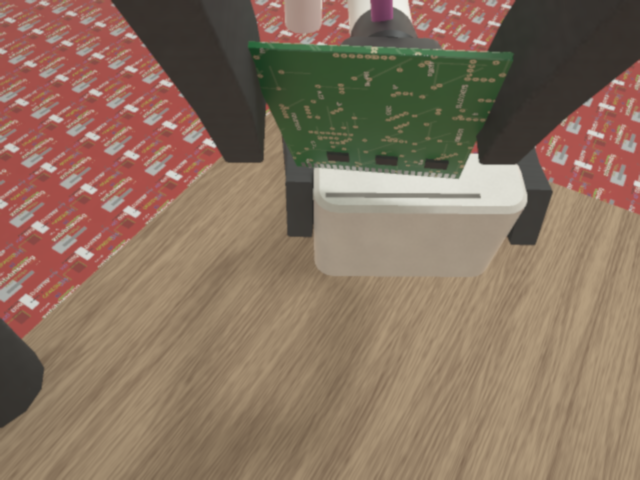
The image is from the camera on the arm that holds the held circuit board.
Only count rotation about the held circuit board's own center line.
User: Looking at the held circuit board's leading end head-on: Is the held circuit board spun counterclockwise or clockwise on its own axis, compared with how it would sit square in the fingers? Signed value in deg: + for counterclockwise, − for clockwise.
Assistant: 7.0
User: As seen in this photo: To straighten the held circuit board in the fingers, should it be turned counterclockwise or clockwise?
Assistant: Counterclockwise
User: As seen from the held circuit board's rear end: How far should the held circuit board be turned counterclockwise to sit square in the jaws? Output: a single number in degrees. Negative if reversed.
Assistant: 7.0
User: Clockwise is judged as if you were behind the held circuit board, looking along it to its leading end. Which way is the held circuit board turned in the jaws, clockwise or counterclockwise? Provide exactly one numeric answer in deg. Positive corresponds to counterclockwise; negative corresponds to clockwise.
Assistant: -7.0
